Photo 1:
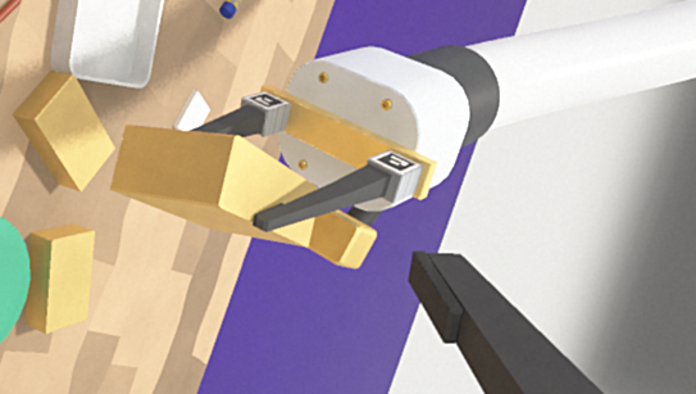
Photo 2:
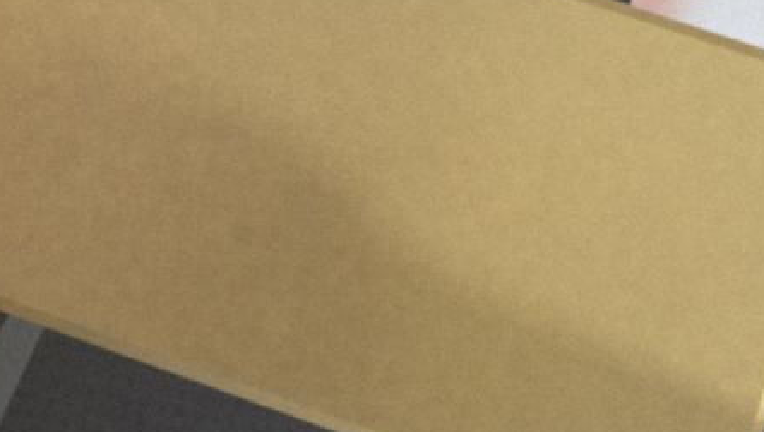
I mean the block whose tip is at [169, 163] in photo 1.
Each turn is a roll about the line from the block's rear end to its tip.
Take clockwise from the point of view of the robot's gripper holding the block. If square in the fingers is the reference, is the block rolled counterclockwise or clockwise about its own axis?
Clockwise

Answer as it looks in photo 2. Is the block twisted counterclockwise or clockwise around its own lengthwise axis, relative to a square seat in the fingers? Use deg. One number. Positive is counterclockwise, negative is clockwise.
-19

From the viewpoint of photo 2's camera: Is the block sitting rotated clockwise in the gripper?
Yes
